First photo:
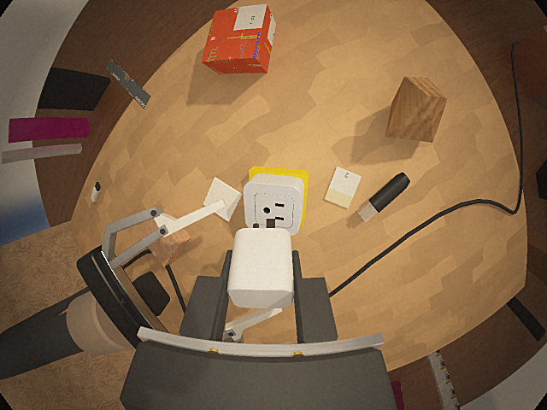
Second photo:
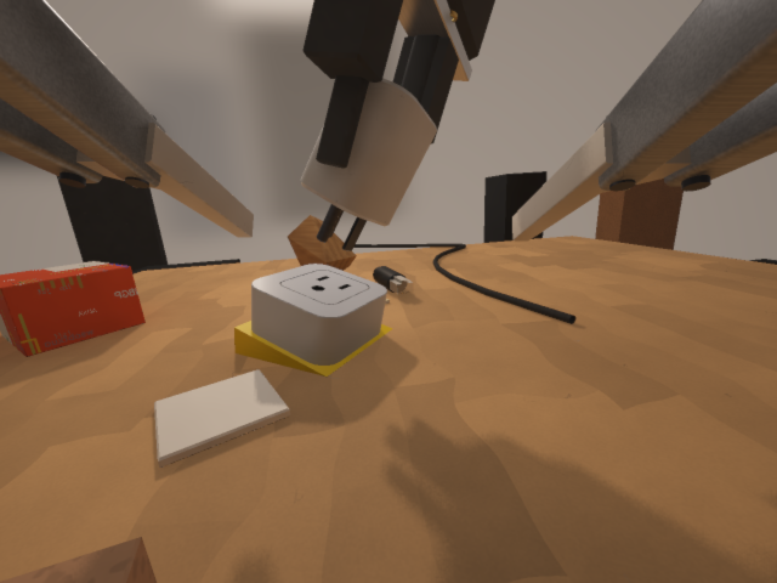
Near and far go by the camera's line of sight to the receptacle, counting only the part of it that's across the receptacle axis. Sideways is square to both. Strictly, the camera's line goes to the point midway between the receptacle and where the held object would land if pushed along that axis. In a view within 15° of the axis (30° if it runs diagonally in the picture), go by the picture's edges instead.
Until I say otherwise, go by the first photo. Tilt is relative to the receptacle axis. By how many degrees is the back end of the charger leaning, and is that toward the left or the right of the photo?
18°, toward the right.

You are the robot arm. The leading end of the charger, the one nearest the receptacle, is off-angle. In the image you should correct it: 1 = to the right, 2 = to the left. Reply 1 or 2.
1

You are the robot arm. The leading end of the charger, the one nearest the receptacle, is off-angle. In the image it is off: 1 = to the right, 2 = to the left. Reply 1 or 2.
2

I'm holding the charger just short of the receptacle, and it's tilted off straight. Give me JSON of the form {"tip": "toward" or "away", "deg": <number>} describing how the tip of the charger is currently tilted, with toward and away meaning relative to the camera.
{"tip": "toward", "deg": 6}

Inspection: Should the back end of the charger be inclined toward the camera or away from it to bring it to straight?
The back end should be inclined 6° toward the camera.

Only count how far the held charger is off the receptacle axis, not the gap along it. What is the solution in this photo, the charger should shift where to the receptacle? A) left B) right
B

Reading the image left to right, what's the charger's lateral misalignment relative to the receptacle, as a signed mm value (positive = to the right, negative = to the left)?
-2 mm

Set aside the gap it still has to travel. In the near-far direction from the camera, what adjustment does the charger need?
Move it nearer the camera.
